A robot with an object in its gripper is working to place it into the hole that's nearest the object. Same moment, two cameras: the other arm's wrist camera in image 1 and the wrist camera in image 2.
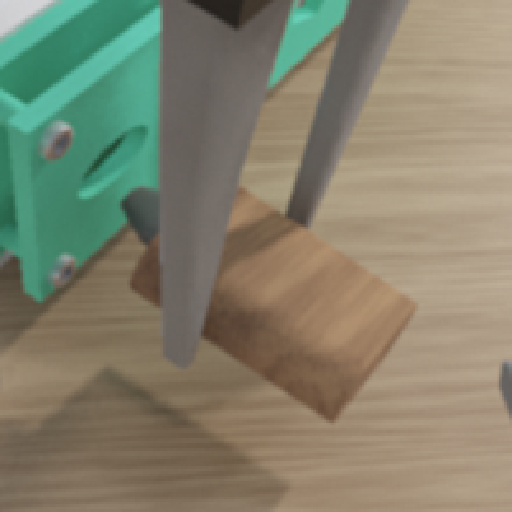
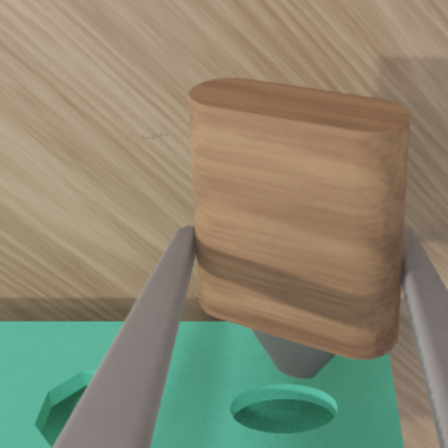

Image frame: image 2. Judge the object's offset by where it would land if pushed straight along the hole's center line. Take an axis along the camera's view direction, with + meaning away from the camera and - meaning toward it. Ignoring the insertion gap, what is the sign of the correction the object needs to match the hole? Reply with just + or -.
-

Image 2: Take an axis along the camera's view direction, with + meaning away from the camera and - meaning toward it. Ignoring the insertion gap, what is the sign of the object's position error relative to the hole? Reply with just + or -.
+

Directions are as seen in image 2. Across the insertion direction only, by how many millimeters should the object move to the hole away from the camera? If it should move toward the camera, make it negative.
-3.8 mm

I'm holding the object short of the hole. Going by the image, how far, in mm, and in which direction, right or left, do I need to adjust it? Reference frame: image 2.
2.3 mm, left

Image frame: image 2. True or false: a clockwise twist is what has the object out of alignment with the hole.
True

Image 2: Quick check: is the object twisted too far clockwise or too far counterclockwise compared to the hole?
clockwise

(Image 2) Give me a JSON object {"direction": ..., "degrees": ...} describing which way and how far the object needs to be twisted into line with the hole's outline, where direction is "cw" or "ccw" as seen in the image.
{"direction": "ccw", "degrees": 23}

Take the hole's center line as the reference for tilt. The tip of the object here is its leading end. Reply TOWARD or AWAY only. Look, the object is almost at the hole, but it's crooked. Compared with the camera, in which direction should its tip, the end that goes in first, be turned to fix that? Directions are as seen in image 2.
AWAY

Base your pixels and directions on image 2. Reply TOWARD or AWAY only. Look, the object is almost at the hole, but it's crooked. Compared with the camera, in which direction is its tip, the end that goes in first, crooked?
TOWARD

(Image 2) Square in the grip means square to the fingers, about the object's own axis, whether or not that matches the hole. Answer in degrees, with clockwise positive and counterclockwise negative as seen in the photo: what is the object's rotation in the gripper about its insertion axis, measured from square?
+23°

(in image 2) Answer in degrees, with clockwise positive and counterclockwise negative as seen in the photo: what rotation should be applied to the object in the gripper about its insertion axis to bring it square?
-23°
